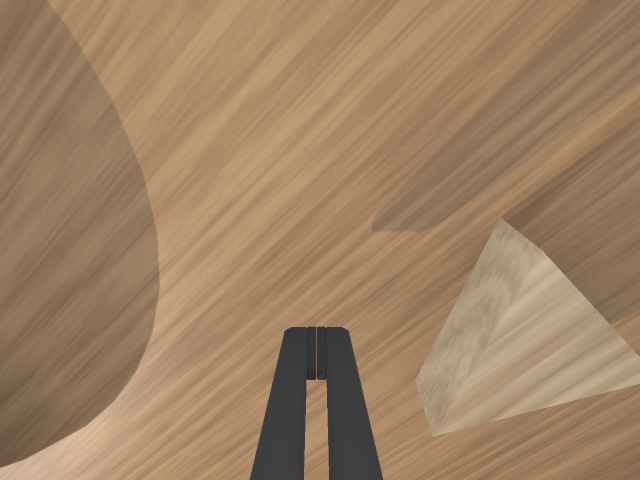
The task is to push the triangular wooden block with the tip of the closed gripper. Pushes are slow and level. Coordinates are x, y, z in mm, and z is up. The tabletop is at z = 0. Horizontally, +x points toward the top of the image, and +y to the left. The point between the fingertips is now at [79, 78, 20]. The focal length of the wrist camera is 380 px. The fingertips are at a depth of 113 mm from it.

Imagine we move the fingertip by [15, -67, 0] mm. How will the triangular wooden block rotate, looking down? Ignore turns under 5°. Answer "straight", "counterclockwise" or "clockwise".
clockwise

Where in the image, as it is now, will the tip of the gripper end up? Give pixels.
[552, 287]

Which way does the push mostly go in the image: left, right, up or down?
right

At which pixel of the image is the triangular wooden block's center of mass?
[521, 336]

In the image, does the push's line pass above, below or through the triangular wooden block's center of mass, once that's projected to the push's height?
Above it
